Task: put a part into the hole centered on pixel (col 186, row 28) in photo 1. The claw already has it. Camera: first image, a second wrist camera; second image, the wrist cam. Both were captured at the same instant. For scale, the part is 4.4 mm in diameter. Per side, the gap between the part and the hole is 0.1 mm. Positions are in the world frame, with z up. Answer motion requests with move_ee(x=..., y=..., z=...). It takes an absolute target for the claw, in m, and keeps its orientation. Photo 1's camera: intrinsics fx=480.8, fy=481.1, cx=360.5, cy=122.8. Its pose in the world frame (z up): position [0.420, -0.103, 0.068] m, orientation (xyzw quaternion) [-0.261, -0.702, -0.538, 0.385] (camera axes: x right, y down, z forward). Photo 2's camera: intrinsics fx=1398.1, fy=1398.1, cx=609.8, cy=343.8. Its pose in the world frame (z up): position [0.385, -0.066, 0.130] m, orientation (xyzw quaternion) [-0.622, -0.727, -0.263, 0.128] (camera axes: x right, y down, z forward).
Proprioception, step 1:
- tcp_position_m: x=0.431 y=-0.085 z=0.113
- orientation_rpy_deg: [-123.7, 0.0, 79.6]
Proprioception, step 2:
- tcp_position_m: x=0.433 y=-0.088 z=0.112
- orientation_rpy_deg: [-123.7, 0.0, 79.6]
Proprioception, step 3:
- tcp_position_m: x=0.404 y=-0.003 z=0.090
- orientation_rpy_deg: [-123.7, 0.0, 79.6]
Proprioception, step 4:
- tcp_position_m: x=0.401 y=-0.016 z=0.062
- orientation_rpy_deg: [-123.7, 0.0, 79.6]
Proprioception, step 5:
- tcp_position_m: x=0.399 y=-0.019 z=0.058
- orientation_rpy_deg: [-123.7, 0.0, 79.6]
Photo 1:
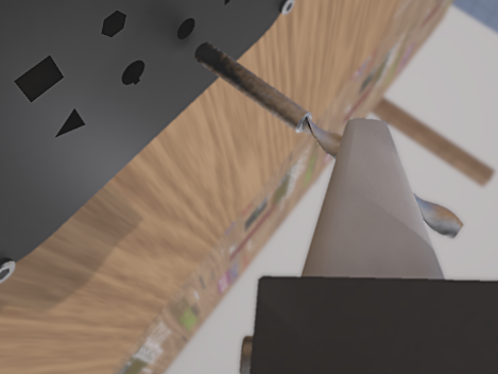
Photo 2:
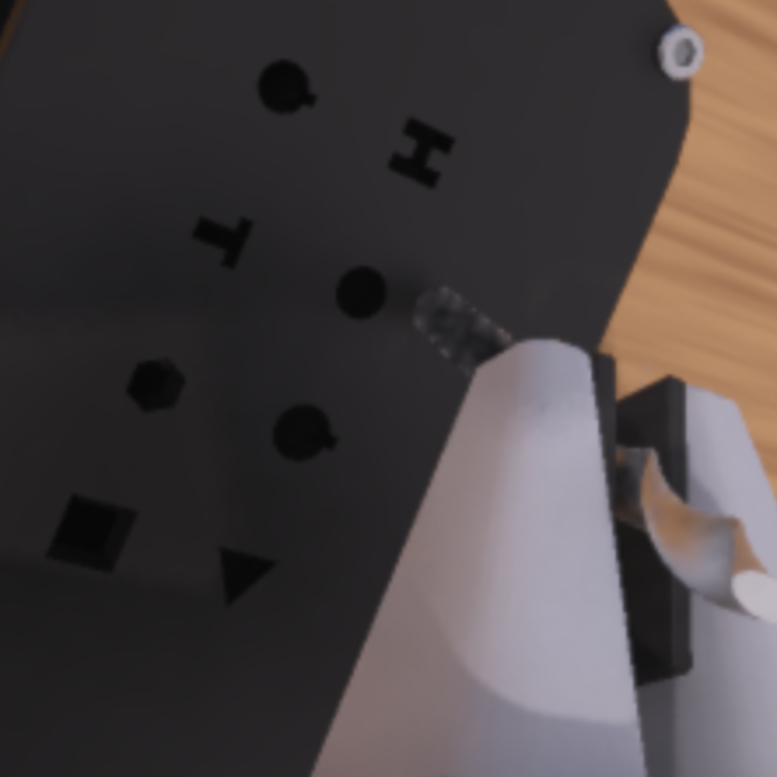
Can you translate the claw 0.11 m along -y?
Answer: move_ee(x=0.399, y=-0.129, z=0.058)
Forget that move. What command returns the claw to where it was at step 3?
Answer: move_ee(x=0.404, y=-0.003, z=0.090)
